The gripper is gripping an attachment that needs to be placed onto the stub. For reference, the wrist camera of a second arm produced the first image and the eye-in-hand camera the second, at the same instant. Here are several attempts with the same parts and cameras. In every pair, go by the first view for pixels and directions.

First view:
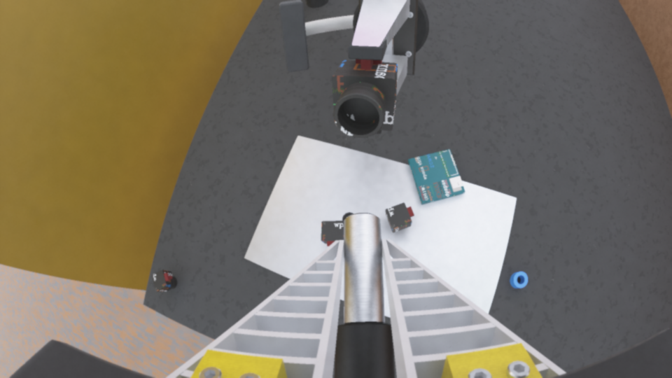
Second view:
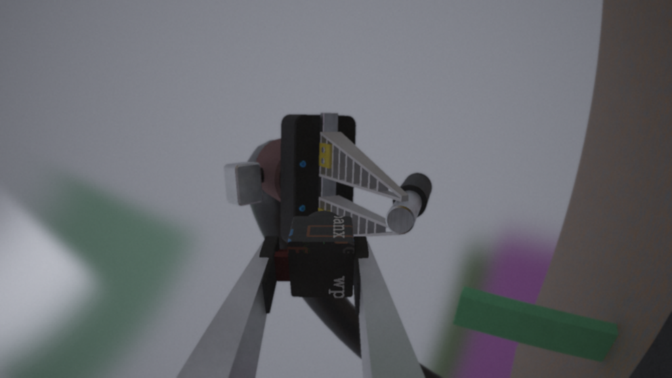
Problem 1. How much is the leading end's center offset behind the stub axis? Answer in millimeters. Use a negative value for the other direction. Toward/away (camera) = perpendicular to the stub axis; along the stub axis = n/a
-32

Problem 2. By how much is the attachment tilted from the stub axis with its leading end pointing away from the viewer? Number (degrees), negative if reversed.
-17.8

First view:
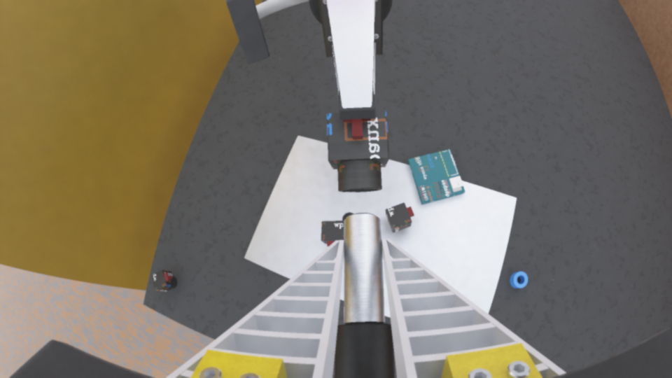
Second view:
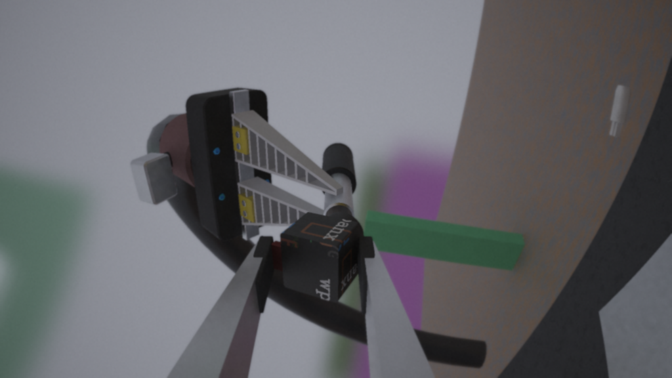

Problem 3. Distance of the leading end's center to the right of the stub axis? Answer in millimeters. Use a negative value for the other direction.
0

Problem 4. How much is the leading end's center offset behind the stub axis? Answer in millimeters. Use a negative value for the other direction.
2

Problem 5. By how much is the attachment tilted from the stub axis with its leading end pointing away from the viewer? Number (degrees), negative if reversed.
25.0

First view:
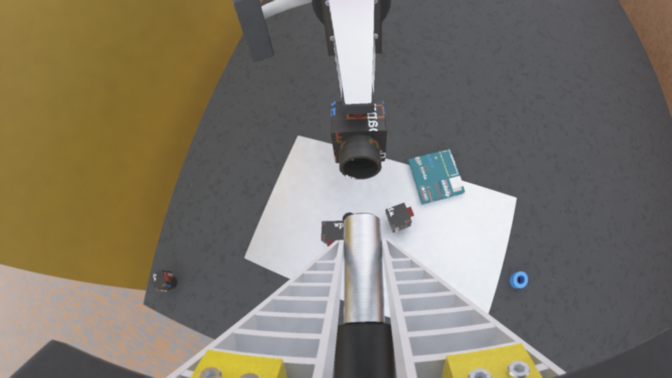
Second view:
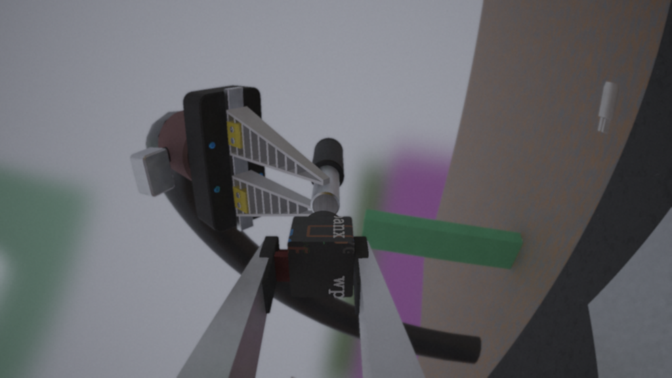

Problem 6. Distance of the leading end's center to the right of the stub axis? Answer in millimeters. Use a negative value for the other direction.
0

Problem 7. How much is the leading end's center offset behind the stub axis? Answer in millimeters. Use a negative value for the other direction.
0

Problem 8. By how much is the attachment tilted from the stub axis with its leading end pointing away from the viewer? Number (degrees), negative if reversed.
0.0

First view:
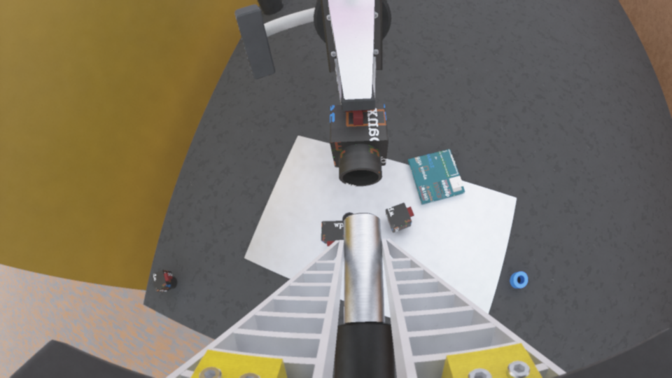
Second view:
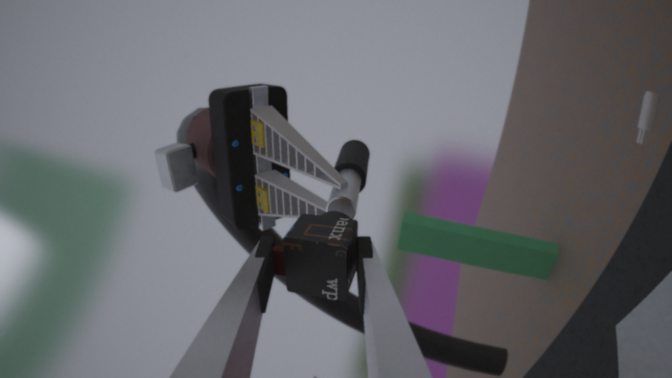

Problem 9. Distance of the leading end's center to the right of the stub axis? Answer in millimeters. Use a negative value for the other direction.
0

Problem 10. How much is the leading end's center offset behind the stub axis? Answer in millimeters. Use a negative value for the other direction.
0

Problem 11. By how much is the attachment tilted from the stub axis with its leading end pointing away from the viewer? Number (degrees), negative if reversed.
7.5

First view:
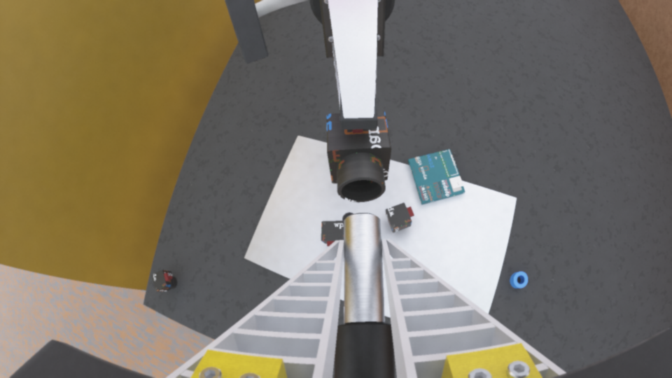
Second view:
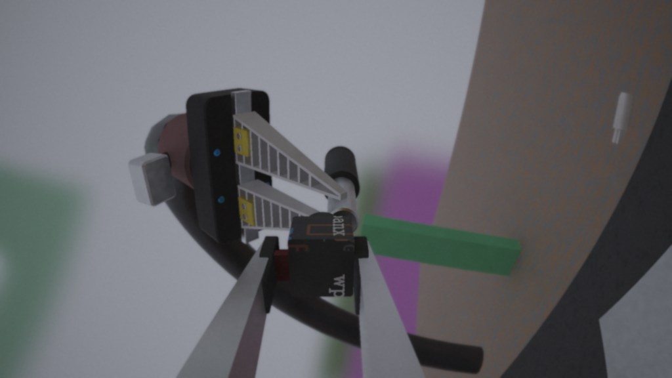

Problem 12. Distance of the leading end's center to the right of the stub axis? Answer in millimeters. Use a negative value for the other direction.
0

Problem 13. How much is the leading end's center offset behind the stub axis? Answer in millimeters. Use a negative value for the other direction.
-10

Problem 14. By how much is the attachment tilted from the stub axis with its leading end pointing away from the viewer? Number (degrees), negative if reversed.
-0.8
